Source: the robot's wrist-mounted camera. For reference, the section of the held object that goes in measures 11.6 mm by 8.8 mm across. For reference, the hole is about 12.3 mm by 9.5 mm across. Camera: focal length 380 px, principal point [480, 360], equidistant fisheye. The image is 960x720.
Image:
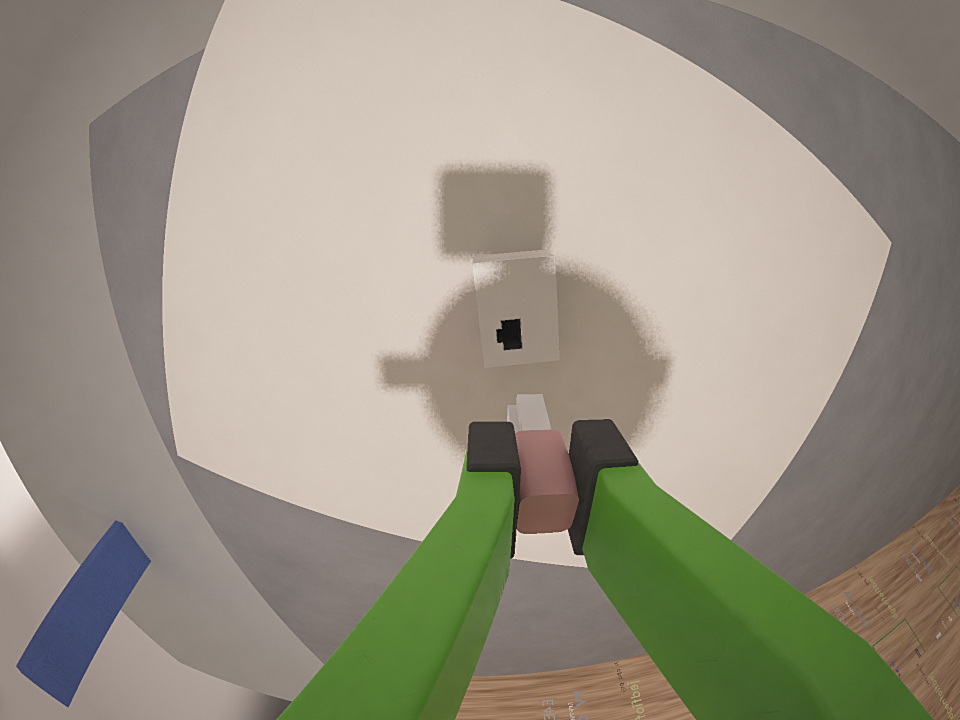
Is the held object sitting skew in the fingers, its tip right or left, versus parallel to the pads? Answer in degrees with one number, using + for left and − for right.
1
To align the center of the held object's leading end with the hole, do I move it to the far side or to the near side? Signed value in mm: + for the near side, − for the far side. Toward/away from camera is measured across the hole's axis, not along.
3.1
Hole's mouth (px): [511, 334]
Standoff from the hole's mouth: 51.4 mm
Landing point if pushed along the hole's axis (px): [511, 342]
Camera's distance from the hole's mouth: 14.6 cm
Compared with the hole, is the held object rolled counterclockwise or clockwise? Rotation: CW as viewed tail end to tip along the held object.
Clockwise
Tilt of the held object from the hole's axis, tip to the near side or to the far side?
Near side
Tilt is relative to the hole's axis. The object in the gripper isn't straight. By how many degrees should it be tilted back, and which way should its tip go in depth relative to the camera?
6°, tip away from the camera
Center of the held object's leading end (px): [527, 411]
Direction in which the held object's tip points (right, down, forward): [-0.02, -0.50, 0.87]
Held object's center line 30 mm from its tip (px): [544, 499]
